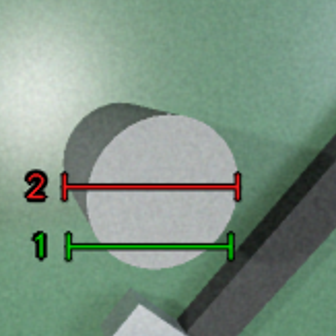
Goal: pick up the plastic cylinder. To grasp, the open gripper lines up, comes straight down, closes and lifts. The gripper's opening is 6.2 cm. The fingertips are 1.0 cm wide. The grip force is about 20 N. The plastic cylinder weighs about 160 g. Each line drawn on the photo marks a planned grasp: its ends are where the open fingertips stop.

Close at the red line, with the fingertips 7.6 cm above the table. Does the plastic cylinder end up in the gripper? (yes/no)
yes
